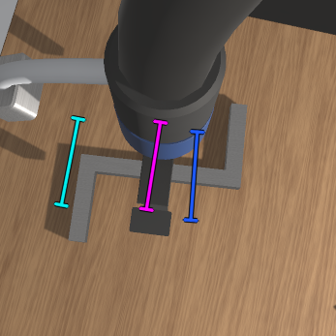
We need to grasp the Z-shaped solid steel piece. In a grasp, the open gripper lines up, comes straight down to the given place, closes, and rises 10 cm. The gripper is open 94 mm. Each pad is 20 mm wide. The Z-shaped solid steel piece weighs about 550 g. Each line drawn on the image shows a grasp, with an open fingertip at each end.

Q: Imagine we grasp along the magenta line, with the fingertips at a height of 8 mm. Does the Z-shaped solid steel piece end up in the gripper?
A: Yes
